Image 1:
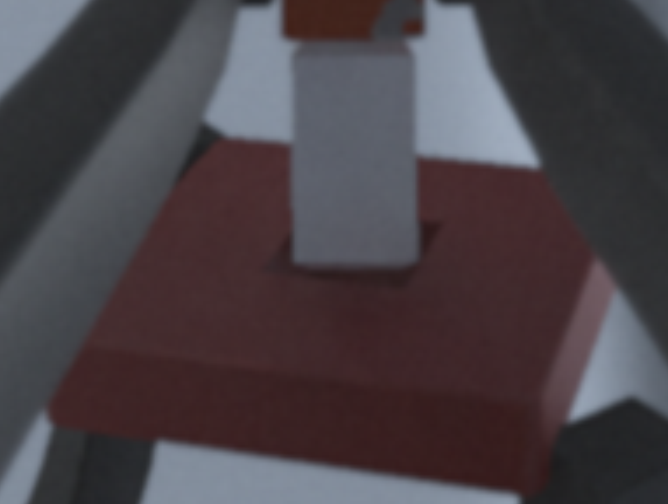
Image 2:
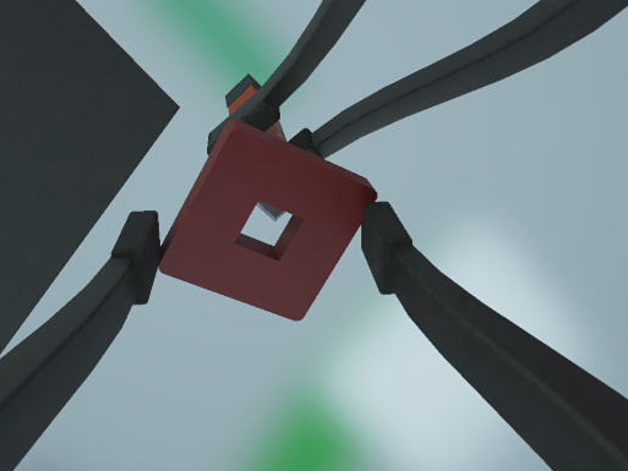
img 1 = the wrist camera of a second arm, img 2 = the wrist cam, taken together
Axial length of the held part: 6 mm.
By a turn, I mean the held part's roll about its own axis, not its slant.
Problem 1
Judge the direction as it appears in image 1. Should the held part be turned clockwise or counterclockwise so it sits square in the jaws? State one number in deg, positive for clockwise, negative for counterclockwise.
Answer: 30
